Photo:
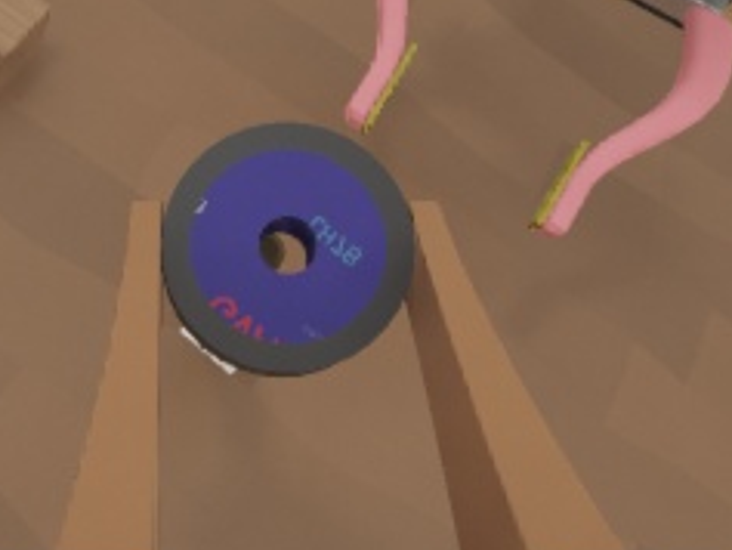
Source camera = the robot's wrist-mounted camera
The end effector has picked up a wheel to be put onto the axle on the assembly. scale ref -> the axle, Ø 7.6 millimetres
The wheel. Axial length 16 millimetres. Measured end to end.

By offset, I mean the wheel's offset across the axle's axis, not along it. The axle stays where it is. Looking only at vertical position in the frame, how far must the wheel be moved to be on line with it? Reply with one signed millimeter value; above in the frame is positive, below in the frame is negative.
+1.7 mm

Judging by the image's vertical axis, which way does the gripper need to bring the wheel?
Up

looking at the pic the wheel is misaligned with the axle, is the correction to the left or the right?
to the left

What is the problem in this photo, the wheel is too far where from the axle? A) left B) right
B

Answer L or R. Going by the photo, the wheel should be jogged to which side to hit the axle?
L
